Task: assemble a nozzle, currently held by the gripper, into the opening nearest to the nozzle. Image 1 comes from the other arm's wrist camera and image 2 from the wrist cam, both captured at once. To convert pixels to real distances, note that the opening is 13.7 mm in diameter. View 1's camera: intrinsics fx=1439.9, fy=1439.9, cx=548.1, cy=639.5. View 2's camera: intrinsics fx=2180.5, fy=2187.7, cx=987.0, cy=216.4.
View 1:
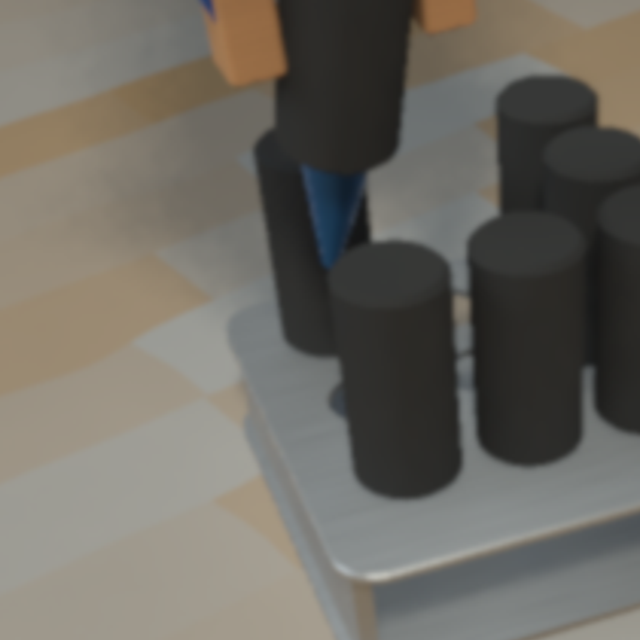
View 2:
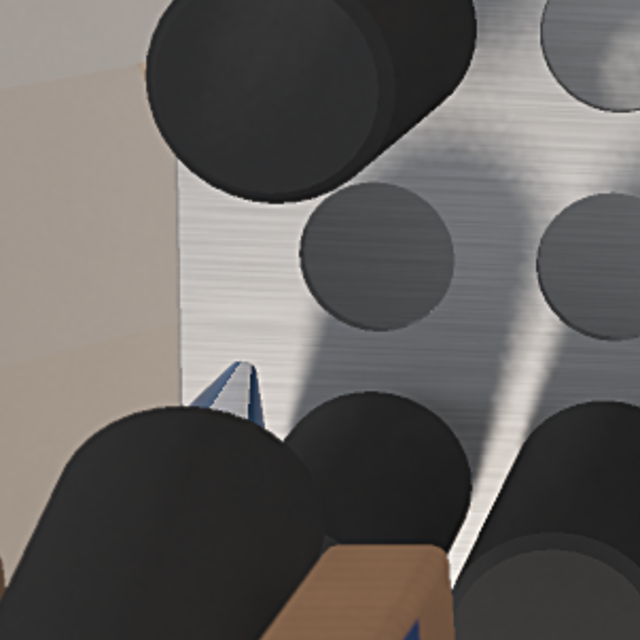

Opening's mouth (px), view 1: (368, 397)
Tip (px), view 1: (330, 264)
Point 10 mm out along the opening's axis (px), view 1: (362, 347)
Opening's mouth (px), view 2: (377, 257)
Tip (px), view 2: (242, 374)
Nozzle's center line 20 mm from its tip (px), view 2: (196, 503)
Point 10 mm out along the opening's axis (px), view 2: (351, 283)
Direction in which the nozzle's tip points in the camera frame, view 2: [-0.16, -0.38, 0.91]
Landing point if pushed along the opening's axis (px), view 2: (328, 286)
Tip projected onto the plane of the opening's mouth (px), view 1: (349, 413)
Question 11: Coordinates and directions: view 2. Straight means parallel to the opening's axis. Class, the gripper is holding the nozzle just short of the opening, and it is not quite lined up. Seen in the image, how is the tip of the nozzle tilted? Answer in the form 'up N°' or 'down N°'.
up 10.3°
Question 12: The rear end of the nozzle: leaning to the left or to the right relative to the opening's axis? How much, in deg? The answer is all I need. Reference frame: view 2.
5.7° right
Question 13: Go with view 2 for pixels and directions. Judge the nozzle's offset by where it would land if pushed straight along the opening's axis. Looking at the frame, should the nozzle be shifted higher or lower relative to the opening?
Higher
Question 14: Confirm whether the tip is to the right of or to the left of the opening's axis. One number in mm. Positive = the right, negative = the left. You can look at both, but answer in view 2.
-4.4
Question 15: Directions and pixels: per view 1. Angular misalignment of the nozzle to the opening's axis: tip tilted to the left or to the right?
Left
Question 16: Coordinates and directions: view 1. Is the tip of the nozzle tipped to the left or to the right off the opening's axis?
Left
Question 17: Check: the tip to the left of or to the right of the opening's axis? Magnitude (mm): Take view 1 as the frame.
3.5 mm left
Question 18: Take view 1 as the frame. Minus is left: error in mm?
-3.5 mm
